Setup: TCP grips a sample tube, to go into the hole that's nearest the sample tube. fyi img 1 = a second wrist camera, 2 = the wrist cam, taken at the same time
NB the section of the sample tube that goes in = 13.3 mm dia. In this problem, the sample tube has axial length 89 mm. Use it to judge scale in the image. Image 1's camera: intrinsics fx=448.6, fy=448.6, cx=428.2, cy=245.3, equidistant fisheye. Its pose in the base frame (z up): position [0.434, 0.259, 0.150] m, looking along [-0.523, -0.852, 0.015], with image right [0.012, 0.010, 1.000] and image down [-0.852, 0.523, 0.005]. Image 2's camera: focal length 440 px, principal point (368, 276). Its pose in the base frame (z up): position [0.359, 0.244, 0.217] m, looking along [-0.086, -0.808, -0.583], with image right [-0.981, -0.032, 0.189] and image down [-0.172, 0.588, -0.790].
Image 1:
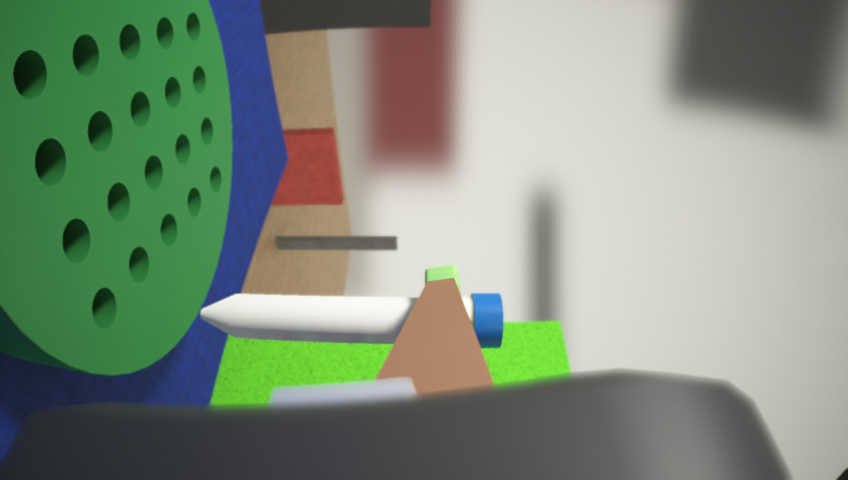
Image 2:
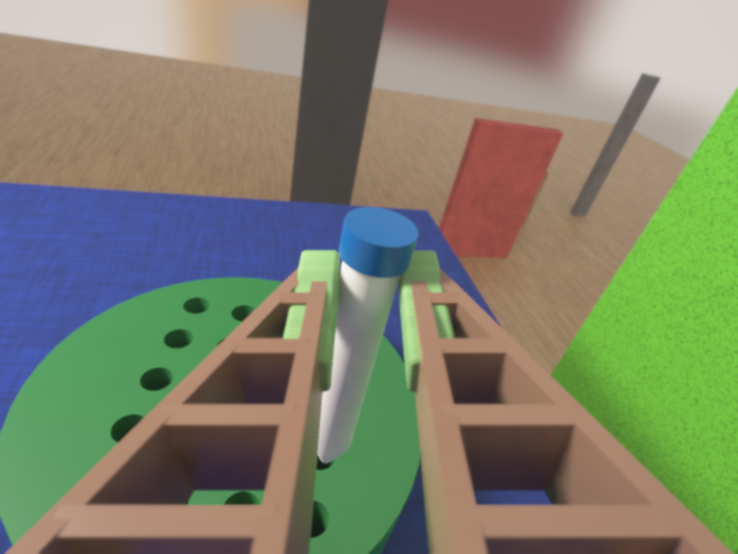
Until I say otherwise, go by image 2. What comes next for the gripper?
Shift the sample tube 0.8 mm toward the viewer. Then push it straight in.
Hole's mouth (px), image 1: (104, 308)
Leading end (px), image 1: (202, 313)
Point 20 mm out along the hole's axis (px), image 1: (149, 311)
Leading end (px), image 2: (325, 458)
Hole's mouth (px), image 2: (311, 518)
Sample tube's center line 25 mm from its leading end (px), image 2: (336, 411)
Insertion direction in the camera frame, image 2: [-0.19, 0.79, 0.58]
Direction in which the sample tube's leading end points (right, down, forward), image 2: [-0.19, 0.79, 0.58]
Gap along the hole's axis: 40.4 mm
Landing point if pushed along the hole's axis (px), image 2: (311, 516)
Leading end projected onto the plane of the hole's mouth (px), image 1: (105, 306)
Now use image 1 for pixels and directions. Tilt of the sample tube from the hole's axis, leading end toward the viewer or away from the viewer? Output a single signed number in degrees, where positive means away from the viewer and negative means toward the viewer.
0
